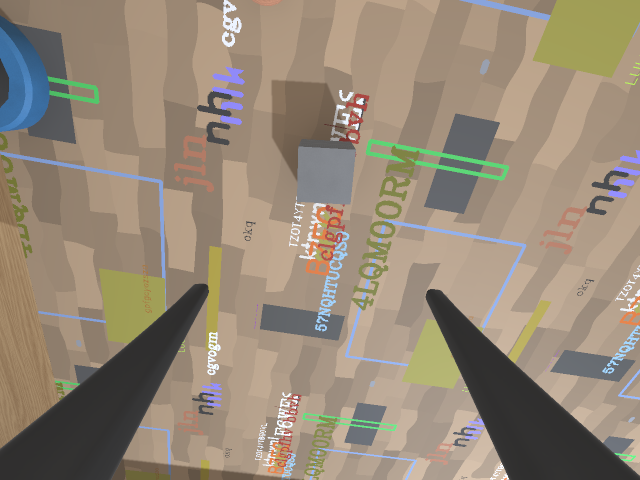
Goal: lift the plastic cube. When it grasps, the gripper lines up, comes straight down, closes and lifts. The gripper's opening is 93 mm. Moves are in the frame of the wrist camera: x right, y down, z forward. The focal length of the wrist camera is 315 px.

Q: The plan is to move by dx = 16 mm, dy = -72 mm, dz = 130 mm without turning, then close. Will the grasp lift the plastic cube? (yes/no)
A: yes

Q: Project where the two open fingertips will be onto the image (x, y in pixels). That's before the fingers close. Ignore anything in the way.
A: (282, 179) and (392, 182)

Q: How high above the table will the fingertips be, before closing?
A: 27 mm

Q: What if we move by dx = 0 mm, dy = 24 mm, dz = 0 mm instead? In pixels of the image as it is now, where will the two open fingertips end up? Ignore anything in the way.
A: (208, 345) and (426, 350)

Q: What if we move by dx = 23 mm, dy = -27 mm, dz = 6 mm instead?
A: (264, 227) and (472, 232)
